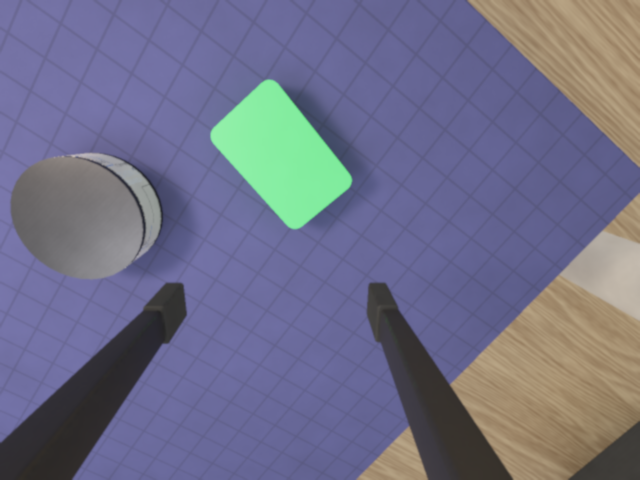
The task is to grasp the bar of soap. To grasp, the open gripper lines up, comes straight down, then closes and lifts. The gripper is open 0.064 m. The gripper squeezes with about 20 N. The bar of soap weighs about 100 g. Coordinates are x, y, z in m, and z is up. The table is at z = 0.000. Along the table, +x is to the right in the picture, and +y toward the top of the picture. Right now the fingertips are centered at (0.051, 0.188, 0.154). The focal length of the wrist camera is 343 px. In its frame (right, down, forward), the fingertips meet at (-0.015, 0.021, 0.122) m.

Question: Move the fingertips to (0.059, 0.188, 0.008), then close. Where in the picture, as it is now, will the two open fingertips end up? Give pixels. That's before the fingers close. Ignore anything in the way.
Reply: (261, 208) and (345, 208)

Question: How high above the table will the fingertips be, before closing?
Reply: 0.008 m

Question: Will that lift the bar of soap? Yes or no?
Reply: No
